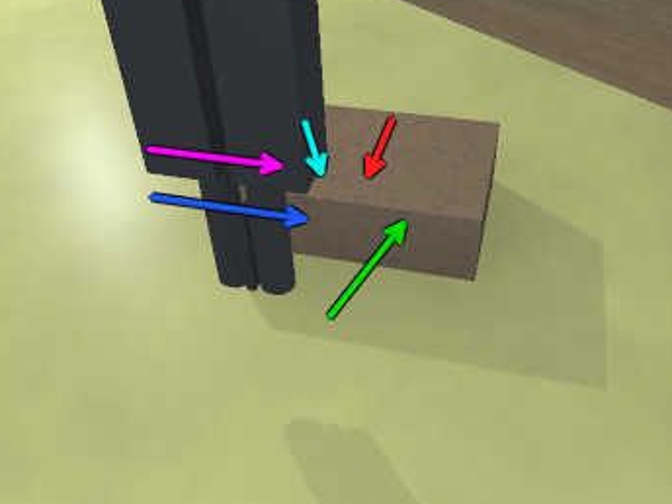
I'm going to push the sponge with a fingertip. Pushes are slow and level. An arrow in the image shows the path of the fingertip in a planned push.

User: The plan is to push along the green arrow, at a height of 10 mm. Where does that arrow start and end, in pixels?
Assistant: From [330, 315] to [402, 224]

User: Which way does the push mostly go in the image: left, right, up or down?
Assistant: up

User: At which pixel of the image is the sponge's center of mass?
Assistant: [361, 180]

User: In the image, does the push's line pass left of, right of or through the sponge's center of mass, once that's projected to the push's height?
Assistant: Right of it

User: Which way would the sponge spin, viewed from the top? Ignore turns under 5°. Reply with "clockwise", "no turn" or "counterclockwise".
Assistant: counterclockwise
